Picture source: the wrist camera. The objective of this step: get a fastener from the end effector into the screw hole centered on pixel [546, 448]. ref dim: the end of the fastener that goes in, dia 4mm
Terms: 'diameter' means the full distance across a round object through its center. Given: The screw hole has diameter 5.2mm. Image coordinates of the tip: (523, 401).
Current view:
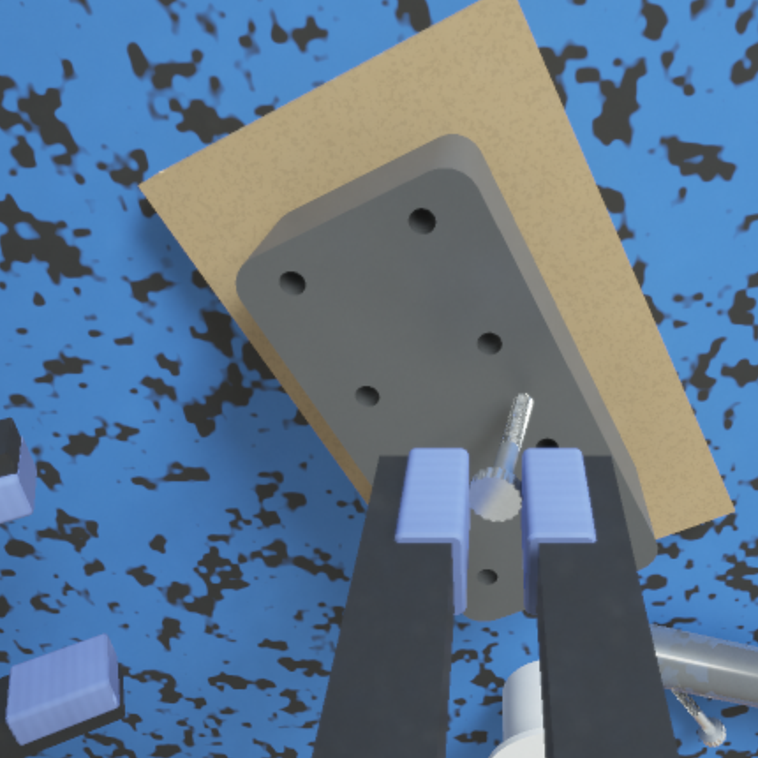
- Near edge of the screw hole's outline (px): (546, 438)
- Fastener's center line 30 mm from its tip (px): (496, 490)
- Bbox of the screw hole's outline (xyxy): [535, 438, 558, 457]
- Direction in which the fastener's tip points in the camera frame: [0.19, -0.45, 0.87]
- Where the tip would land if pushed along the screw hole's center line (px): (523, 392)
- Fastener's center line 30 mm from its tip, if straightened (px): (529, 494)
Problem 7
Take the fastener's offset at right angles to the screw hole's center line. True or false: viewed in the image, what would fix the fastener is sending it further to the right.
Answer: True
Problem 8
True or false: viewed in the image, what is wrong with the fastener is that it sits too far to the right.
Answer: False
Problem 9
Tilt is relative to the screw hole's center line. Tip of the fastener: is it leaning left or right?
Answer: Right.
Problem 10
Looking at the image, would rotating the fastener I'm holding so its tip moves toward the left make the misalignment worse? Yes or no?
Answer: No
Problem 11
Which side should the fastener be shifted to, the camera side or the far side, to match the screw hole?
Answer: The far side, 14.7 mm.
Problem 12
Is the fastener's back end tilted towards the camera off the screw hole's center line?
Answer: Yes
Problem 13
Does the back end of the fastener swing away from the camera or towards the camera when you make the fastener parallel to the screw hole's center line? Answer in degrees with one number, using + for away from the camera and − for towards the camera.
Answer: +1.7
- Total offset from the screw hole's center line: 1.52 cm
